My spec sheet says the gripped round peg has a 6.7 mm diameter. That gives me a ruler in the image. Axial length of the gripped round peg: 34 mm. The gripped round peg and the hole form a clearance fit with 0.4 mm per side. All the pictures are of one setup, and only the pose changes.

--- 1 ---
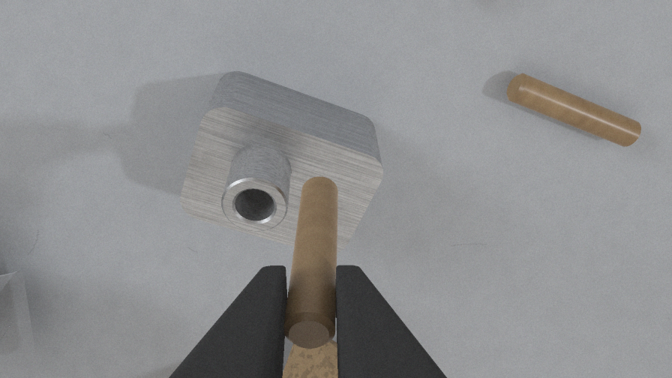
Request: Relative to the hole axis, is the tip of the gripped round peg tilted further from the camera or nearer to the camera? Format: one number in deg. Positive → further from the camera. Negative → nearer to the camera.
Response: 1.3
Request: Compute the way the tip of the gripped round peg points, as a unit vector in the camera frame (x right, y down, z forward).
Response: [0.01, -0.54, 0.84]

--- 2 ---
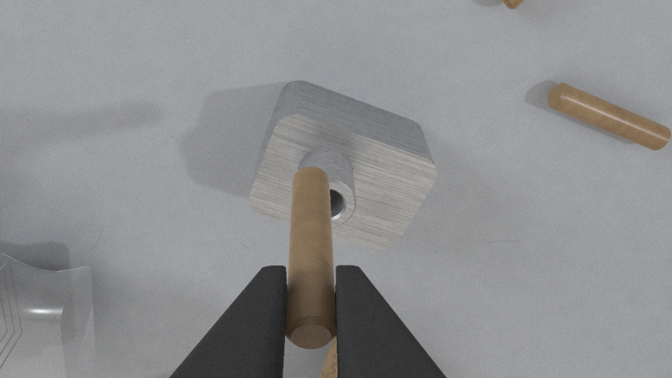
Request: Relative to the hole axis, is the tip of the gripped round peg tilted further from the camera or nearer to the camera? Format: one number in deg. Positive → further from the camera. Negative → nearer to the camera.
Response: -3.2
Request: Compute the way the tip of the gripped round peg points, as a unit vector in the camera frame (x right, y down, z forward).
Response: [-0.04, -0.61, 0.79]

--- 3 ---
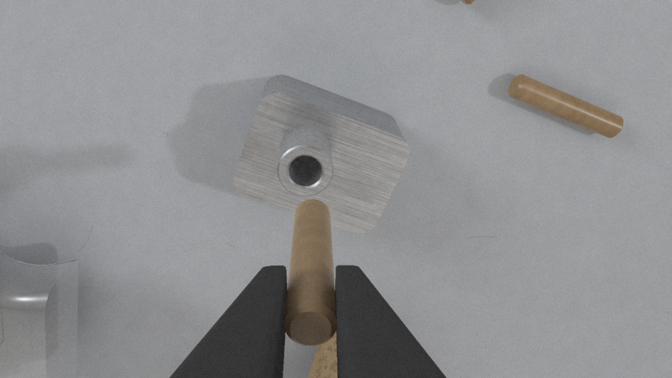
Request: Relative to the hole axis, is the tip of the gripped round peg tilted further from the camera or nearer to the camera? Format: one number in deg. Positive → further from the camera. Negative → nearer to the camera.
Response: 3.6
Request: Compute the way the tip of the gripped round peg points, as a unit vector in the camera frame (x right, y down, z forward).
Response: [-0.04, -0.37, 0.93]

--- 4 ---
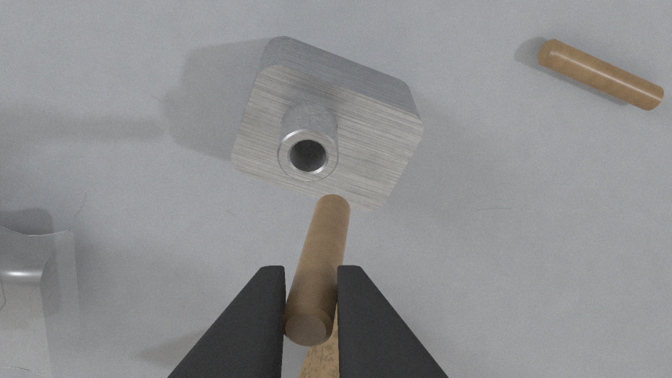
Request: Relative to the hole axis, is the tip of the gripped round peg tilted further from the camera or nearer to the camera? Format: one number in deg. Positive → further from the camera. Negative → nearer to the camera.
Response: 10.3
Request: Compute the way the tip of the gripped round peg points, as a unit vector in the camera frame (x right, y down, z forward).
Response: [0.10, -0.41, 0.91]

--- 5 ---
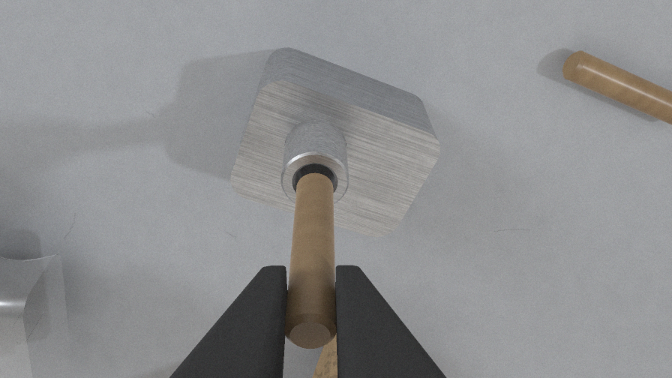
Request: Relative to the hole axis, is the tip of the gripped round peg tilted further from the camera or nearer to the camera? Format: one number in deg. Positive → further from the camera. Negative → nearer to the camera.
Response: 0.0
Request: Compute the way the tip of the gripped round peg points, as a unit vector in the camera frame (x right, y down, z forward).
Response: [-0.02, -0.56, 0.83]

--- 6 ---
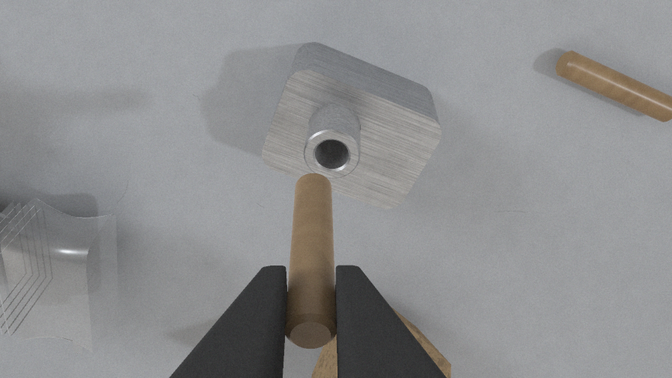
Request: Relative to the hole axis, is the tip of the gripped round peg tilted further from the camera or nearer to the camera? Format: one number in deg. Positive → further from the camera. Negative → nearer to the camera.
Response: 1.1
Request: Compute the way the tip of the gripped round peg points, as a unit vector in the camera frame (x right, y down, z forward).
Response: [-0.03, -0.56, 0.83]

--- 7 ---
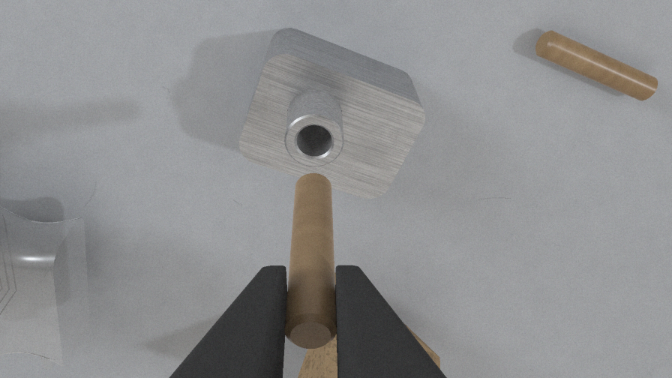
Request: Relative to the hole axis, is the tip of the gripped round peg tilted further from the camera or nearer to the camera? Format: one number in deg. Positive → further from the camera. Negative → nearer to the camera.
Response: 0.0
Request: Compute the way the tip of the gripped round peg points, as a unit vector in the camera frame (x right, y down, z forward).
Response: [-0.03, -0.56, 0.83]

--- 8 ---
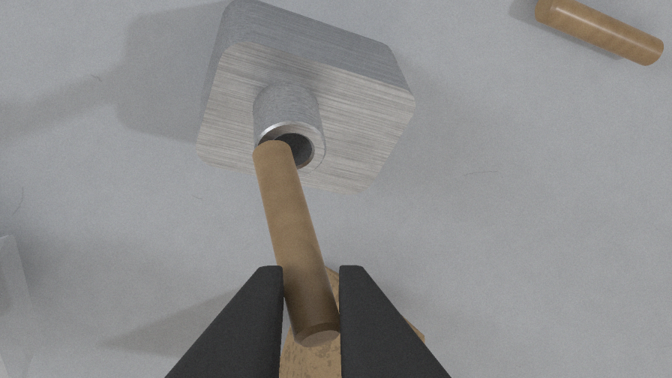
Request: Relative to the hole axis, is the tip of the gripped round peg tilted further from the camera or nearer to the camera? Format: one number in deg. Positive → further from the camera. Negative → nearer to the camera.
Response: -10.3
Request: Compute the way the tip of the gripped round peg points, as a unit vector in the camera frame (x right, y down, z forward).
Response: [-0.27, -0.77, 0.57]
